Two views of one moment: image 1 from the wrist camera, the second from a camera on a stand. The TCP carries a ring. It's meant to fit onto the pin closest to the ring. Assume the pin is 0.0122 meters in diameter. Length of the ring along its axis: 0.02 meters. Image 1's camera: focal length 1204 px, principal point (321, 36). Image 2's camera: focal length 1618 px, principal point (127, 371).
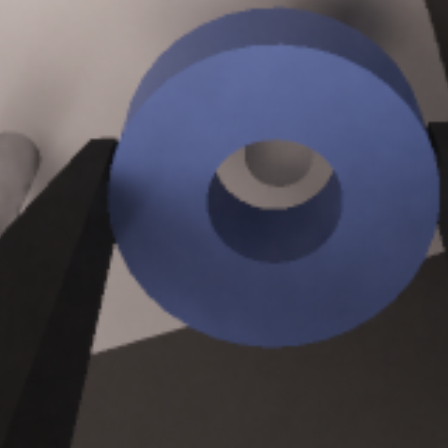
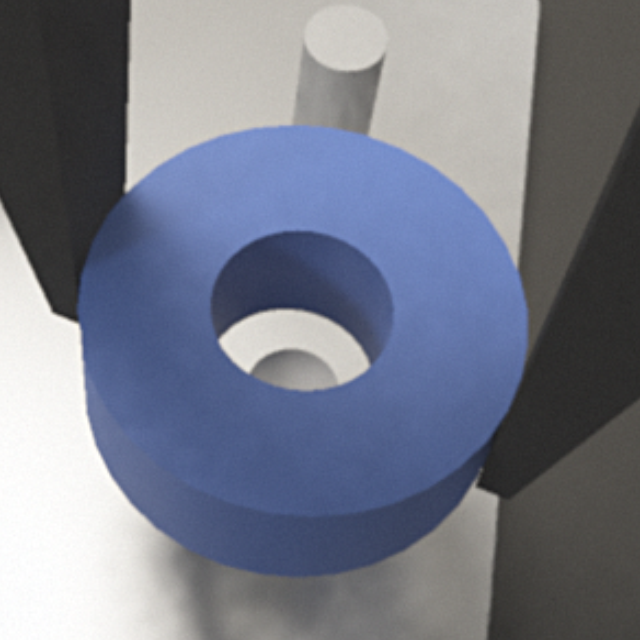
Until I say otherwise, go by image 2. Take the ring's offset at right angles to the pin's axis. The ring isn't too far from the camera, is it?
Yes, it is.
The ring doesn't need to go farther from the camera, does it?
No, it doesn't.
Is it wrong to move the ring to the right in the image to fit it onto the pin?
No
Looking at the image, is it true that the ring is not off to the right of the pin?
Yes
